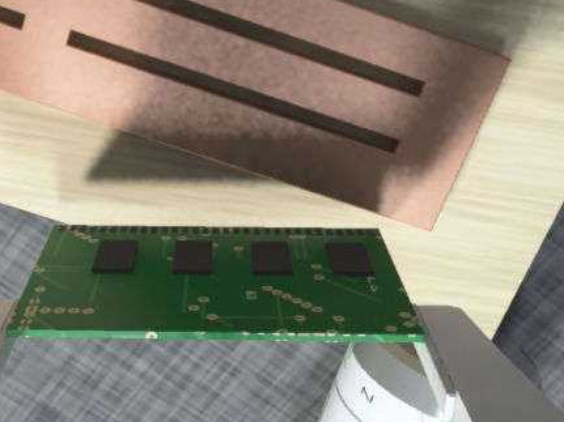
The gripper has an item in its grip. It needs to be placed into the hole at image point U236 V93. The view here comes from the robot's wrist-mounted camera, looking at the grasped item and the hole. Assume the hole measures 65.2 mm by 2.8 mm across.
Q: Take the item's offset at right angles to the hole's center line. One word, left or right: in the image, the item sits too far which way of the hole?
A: left

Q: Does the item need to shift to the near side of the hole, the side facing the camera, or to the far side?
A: near

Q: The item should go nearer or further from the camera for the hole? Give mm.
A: Nearer, 27 mm.

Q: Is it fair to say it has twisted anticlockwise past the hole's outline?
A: Yes
